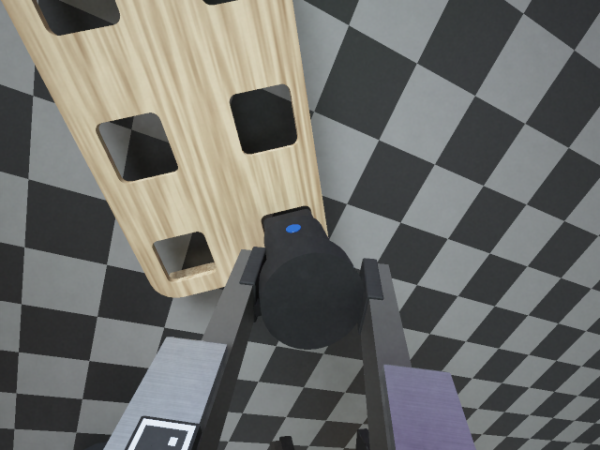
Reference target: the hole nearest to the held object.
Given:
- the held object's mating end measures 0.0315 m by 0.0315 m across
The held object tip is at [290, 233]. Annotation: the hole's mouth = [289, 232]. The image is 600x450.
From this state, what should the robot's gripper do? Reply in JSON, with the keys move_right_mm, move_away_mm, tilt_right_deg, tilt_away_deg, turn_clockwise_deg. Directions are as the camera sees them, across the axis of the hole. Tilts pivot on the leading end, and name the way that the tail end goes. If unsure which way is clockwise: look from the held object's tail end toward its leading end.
{"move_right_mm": -0.2, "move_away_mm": -0.6, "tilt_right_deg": 0, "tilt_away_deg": 0, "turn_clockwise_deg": 0}

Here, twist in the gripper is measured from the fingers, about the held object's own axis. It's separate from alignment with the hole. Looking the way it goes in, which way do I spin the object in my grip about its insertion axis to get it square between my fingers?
Clockwise

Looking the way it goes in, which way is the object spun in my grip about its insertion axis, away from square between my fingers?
Counterclockwise

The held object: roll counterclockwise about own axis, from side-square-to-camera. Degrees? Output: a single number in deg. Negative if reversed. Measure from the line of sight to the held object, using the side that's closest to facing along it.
-5
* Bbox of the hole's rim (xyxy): [259, 204, 317, 259]
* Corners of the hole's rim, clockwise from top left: [259, 216], [310, 204], [317, 247], [271, 259]
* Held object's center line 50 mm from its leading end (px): [304, 277]
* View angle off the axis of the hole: 29 deg
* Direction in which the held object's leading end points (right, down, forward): [-0.16, -0.46, 0.87]
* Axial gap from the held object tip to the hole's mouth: 0.2 mm
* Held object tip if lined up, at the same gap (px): [289, 232]
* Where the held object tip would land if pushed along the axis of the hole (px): [290, 233]
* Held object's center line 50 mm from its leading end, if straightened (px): [304, 276]
